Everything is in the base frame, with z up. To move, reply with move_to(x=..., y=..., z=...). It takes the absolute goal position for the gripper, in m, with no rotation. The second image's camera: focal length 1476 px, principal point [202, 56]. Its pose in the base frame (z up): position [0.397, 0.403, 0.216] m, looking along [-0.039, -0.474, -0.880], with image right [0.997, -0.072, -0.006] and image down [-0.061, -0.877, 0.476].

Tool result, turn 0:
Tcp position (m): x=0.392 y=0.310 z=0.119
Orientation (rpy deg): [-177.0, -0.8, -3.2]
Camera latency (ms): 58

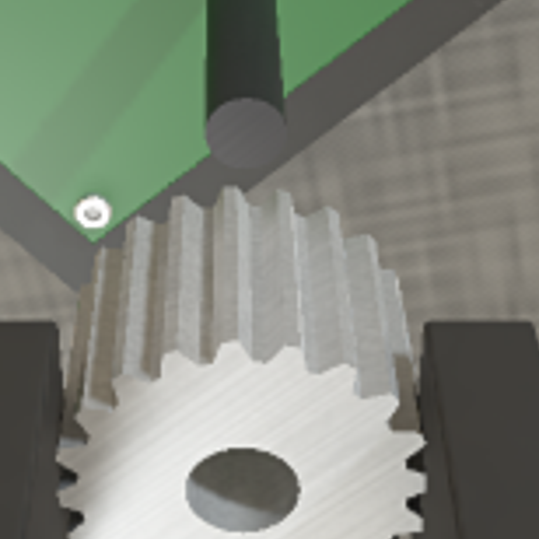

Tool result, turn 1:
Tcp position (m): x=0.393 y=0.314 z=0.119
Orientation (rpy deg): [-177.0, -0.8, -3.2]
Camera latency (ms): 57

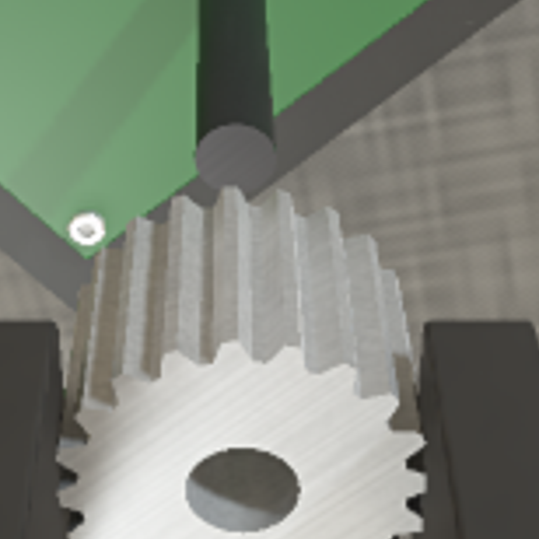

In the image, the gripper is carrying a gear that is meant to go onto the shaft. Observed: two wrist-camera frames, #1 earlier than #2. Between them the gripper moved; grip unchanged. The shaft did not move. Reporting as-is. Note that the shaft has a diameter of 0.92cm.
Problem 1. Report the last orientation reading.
[-177.0, -0.8, -3.2]
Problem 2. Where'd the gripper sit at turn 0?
x=0.392 y=0.310 z=0.119
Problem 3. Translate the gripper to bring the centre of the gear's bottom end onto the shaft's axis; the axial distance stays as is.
move_to(x=0.393, y=0.314, z=0.119)
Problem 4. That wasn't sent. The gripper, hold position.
move_to(x=0.393, y=0.314, z=0.119)
